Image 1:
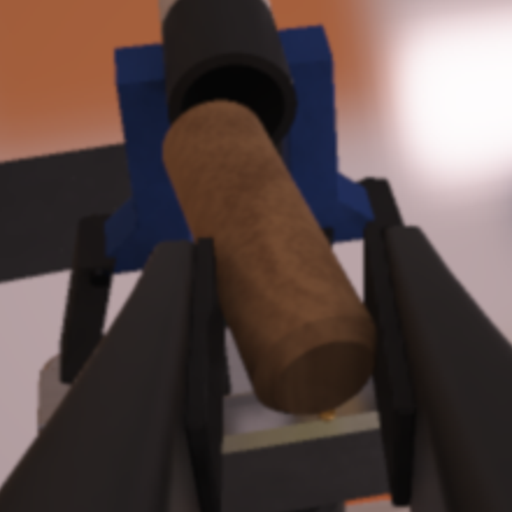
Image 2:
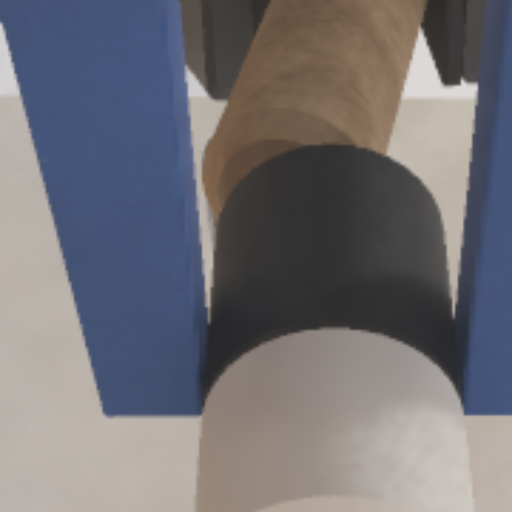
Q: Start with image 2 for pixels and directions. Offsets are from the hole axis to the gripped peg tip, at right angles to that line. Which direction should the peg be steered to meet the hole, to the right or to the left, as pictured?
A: It should be steered to the right.
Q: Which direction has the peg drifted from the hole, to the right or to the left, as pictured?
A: It has drifted to the left.
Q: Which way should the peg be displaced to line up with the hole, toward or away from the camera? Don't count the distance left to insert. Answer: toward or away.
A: away
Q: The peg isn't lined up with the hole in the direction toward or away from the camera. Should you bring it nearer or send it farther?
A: Farther
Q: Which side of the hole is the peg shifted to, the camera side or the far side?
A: The camera side, 2 mm.
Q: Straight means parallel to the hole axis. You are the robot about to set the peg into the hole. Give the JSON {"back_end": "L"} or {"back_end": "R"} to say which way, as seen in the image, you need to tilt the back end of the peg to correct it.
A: {"back_end": "L"}
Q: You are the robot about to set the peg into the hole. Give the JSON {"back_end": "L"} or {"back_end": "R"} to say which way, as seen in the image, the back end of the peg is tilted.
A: {"back_end": "R"}
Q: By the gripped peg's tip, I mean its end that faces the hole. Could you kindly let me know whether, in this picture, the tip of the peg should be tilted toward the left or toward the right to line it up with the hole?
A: The tip should be tilted toward the right.
